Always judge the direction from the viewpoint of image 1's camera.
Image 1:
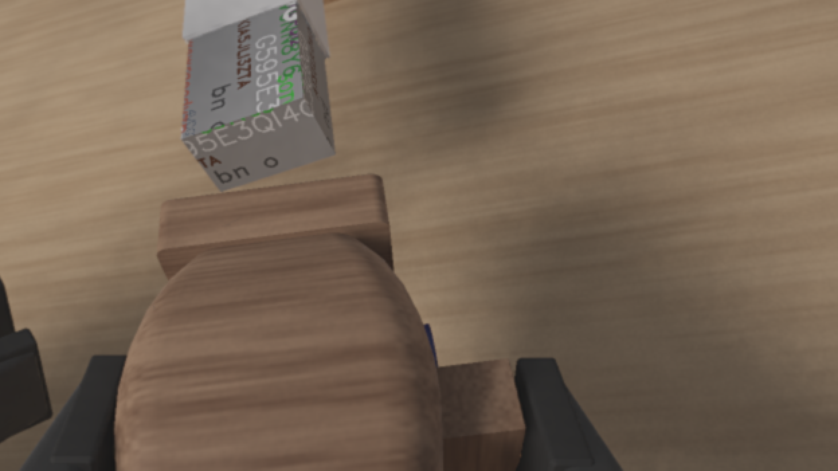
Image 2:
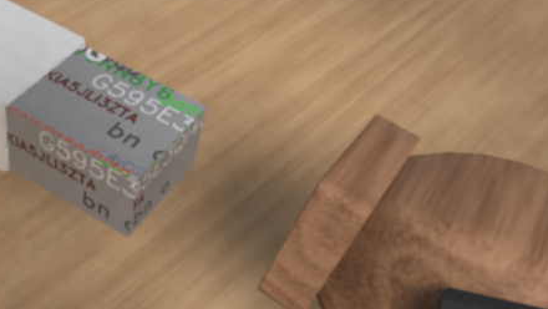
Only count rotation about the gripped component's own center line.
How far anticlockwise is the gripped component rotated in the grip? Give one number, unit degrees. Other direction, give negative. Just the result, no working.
+7
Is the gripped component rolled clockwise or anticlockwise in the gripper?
anticlockwise
